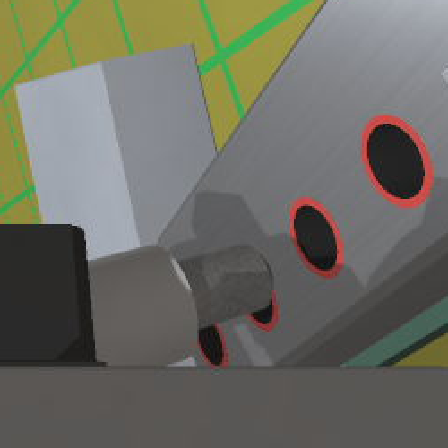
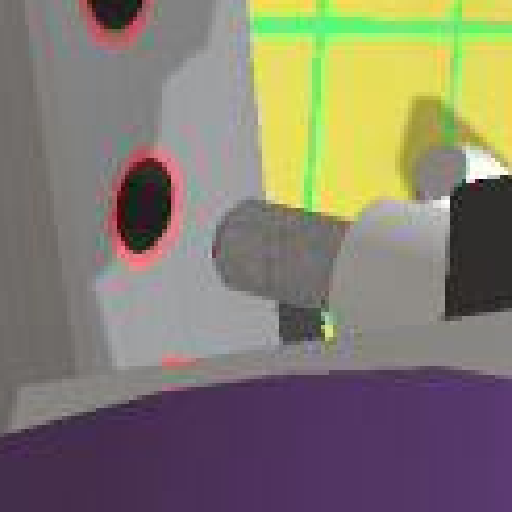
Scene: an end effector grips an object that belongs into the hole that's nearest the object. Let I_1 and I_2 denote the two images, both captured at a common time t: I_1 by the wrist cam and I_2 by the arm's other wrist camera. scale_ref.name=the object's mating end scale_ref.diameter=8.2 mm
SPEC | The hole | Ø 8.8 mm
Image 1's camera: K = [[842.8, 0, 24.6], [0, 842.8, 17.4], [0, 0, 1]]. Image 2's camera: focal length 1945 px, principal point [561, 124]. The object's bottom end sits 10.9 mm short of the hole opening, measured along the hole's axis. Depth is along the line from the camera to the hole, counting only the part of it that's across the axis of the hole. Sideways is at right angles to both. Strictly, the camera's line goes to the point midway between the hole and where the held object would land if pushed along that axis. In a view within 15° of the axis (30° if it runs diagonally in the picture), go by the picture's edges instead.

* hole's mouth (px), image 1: [315, 237]
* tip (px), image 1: [258, 274]
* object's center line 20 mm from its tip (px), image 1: [122, 314]
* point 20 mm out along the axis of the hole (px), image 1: [185, 276]
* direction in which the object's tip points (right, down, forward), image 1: [0.91, -0.12, 0.39]
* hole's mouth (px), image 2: [144, 205]
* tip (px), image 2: [231, 240]
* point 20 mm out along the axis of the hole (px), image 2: [334, 233]
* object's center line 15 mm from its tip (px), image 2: [380, 276]
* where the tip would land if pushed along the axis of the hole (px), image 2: [128, 225]
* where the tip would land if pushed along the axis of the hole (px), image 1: [328, 252]
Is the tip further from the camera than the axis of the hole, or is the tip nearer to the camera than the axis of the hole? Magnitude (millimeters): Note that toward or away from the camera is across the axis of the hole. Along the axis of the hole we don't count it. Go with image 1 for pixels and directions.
nearer, 1.5 mm
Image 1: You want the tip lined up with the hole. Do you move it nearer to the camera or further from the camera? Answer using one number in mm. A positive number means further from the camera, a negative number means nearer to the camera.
+1.5
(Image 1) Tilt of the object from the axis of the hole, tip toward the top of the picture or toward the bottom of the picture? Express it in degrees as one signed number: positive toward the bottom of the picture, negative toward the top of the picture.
+1
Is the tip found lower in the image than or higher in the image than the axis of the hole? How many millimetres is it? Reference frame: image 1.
lower, 2.3 mm
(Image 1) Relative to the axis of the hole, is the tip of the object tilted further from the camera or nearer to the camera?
further
